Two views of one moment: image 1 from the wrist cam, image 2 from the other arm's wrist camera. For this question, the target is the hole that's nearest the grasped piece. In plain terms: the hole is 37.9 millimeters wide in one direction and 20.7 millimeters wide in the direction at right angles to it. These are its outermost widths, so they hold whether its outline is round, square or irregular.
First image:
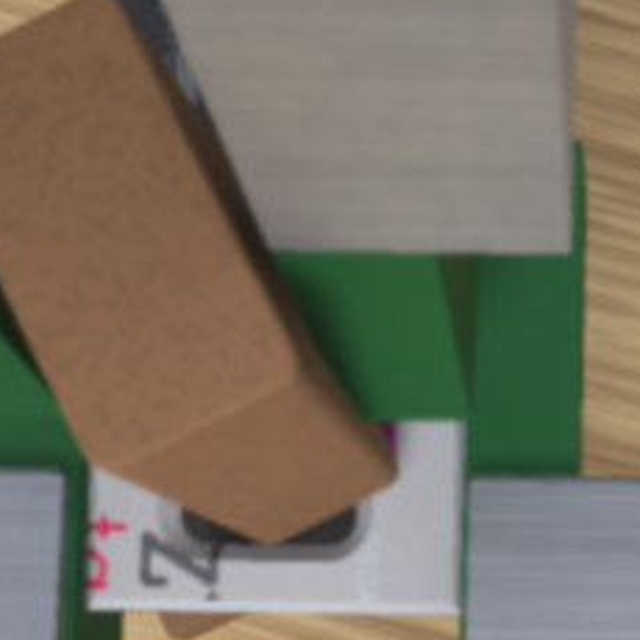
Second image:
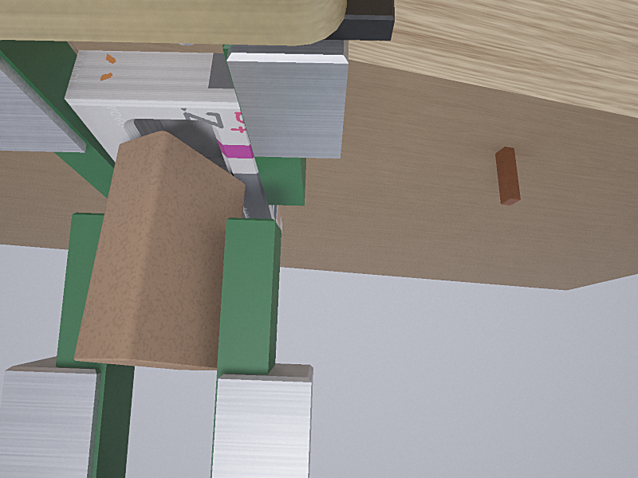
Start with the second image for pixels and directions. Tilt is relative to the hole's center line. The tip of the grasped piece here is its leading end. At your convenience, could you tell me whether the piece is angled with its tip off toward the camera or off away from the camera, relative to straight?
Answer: Toward
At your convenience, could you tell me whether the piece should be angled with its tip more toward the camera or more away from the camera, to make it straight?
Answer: Away
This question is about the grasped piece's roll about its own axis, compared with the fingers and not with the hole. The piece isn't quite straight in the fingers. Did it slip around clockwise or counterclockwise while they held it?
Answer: It slipped around counterclockwise, 28 degrees.
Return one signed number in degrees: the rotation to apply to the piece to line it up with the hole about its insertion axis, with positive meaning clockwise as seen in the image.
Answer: 28
